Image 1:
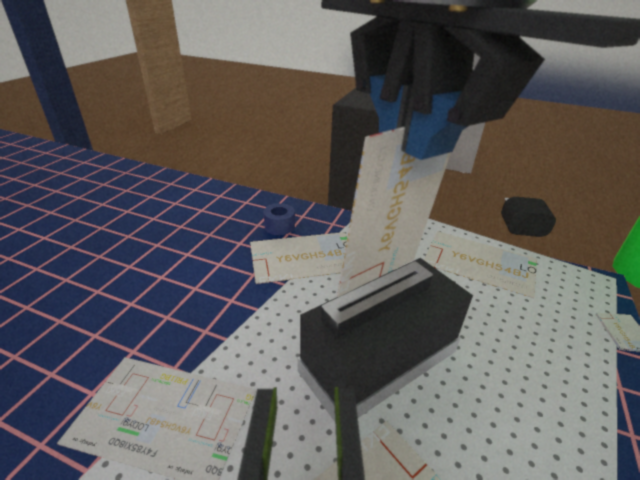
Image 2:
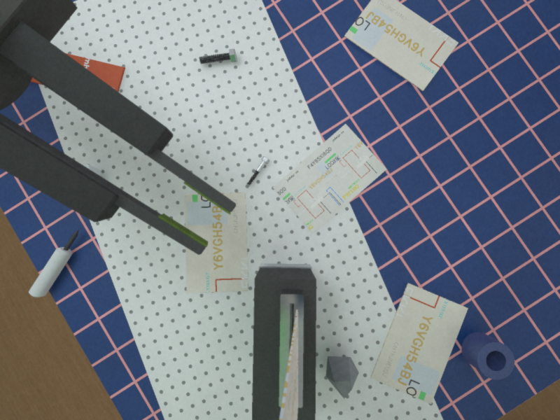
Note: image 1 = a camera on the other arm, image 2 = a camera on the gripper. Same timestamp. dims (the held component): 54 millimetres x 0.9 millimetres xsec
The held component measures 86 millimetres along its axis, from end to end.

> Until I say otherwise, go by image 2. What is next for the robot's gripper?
Tilt the held component's tail end 6 degrees right, pivoting on its tip. Move the held component 3.2 mm left. Then guide it straight in.

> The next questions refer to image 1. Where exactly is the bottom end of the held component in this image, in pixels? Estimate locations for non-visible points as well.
(377, 276)

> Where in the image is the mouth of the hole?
(380, 289)

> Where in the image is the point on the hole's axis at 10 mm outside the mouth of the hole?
(382, 275)

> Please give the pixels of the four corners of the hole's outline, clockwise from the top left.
(337, 308), (415, 270), (418, 272), (340, 311)

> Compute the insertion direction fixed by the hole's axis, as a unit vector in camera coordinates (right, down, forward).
[-0.03, 0.81, 0.59]

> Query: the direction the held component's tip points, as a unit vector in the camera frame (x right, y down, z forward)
[-0.09, 0.75, 0.65]

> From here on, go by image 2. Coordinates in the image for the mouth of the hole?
(291, 350)

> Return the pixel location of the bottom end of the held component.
(297, 356)

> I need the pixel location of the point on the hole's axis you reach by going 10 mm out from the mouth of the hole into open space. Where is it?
(292, 359)

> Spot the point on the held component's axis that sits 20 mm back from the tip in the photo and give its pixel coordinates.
(295, 378)

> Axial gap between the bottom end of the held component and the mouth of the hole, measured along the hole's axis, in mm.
6.5 mm

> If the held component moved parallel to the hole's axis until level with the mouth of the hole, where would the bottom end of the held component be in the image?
(296, 350)

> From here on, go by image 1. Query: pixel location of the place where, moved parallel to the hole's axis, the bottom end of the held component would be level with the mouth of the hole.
(376, 285)
